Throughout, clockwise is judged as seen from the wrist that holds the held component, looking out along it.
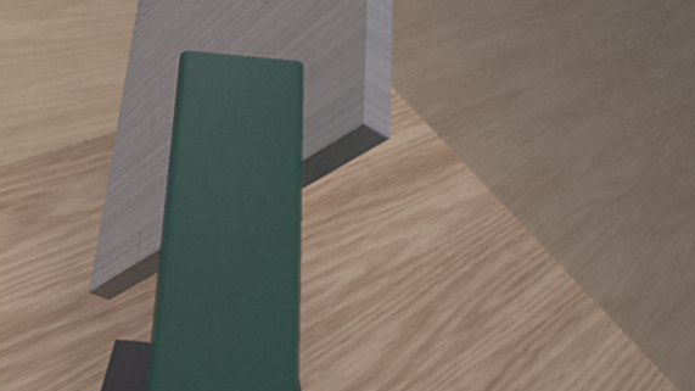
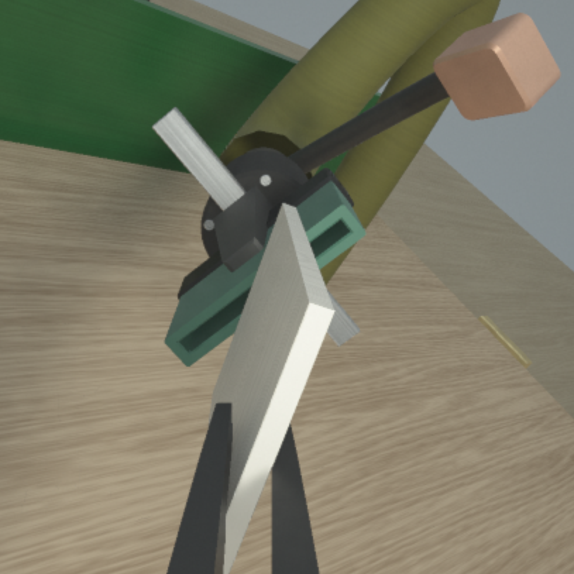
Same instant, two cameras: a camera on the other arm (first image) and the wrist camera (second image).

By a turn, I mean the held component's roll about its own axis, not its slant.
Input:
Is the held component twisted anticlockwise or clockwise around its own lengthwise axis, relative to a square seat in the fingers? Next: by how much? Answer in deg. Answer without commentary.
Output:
20° clockwise

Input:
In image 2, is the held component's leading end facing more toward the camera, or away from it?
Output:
Away
